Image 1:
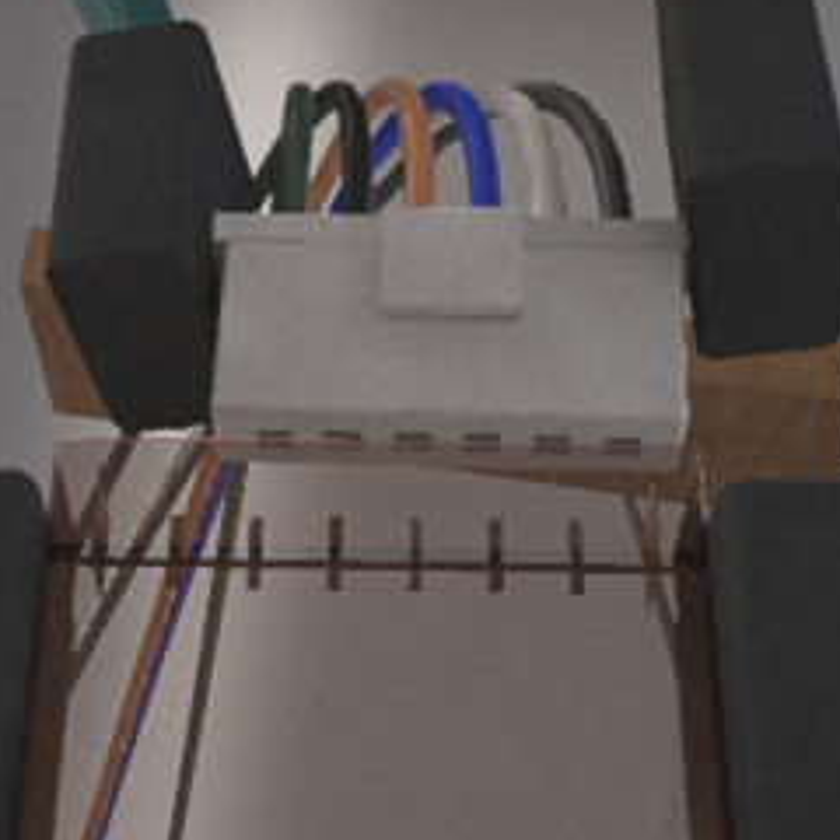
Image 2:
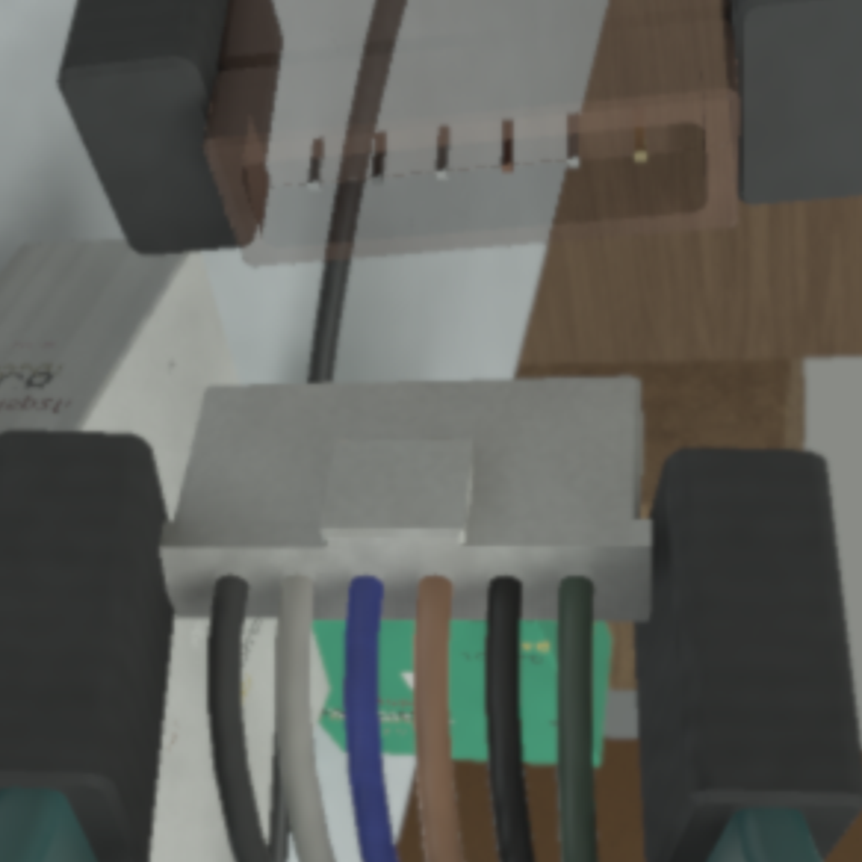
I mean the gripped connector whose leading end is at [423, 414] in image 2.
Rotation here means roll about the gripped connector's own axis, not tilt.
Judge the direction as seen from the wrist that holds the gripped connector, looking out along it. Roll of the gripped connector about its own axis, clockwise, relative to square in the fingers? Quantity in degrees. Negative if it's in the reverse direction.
-8
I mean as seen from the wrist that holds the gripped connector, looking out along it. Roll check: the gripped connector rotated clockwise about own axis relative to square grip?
No
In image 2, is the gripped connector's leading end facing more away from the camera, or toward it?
Away
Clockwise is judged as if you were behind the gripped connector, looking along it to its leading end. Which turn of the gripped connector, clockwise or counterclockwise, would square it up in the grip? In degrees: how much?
Clockwise, 8 degrees
